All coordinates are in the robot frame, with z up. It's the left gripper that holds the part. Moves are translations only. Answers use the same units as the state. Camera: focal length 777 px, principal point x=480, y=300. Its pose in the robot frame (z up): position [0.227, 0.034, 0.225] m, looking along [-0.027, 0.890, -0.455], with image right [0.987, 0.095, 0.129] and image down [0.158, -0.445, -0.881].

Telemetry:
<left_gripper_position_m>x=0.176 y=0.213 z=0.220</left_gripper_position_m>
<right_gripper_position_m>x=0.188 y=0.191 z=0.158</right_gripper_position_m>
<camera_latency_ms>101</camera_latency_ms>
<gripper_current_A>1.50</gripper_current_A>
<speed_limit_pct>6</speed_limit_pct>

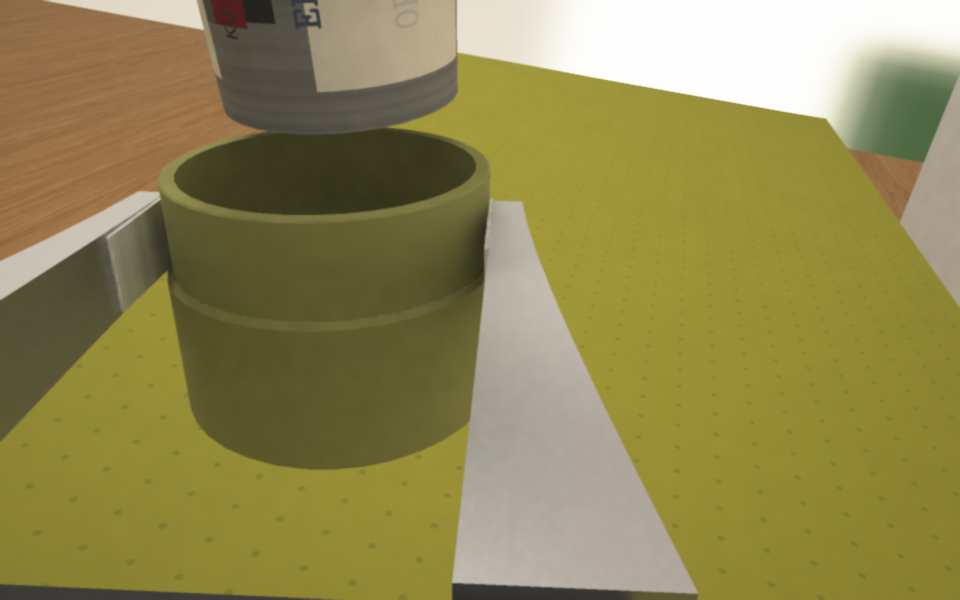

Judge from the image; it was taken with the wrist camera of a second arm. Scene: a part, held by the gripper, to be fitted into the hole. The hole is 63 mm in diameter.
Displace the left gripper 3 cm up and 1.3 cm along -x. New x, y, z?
x=0.163 y=0.213 z=0.250

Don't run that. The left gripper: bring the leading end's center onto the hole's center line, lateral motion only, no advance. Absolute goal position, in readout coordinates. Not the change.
x=0.178 y=0.190 z=0.220
